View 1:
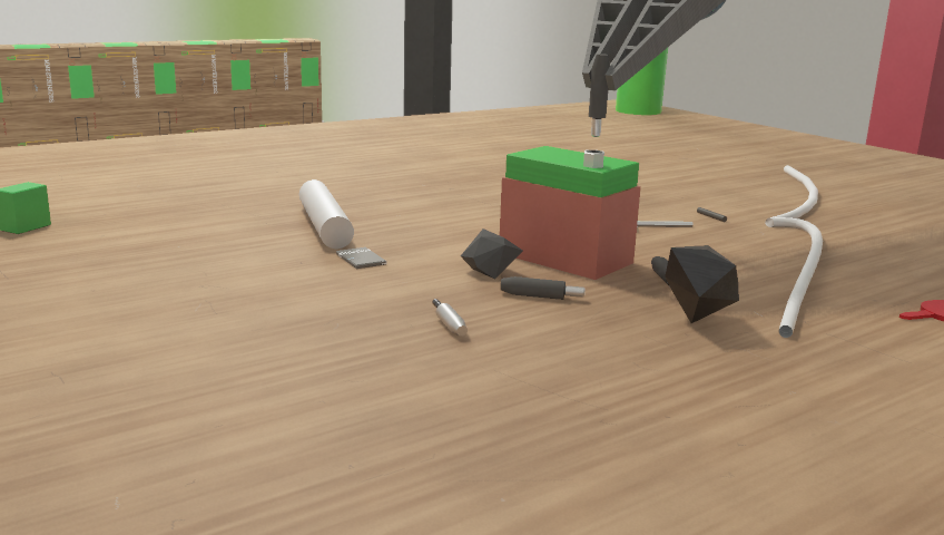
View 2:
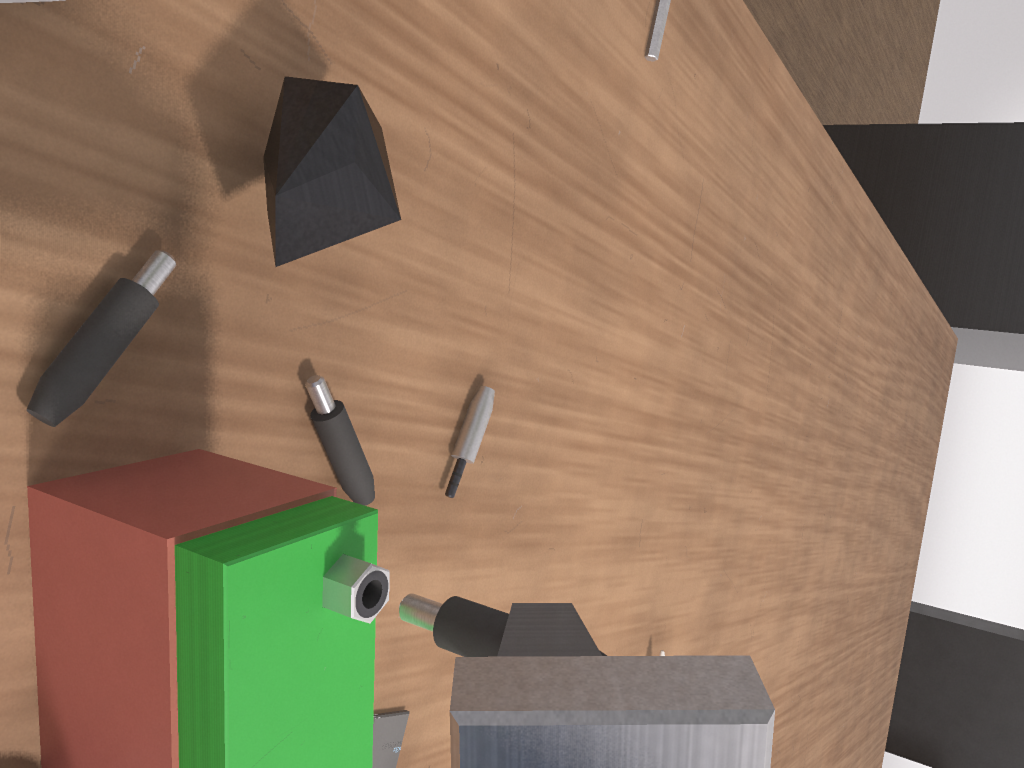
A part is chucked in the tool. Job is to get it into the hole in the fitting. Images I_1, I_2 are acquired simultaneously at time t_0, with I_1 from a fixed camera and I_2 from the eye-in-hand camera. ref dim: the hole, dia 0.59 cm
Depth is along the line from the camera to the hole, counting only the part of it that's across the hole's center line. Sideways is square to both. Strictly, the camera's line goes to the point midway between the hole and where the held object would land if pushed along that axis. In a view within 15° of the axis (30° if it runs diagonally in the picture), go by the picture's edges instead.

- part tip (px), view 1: [595, 136]
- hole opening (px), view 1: [594, 151]
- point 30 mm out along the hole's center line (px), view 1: [598, 98]
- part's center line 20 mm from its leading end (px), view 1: [598, 100]
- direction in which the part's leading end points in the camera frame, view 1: [-0.04, 0.95, 0.32]
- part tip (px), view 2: [405, 606]
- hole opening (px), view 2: [372, 594]
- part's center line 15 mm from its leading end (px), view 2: [466, 628]
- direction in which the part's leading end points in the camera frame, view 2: [-0.82, -0.14, 0.55]
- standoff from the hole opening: 9 mm
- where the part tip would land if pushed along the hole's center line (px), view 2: [372, 594]
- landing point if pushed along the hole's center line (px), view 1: [594, 151]
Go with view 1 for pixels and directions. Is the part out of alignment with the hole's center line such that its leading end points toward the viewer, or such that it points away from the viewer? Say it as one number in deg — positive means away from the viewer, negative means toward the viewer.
0
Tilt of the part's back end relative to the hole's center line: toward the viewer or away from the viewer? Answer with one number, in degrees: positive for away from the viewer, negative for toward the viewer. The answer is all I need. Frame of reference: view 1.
0
